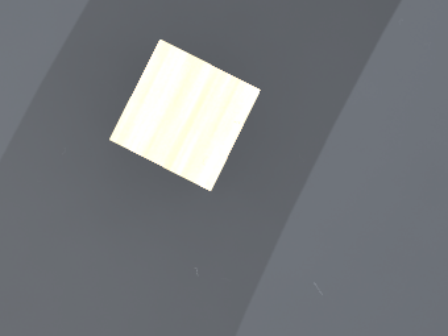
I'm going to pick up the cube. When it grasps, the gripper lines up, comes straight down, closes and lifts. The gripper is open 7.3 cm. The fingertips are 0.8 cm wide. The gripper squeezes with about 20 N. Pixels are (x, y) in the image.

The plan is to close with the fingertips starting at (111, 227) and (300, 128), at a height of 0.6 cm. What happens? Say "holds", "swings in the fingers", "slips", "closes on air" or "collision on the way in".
slips
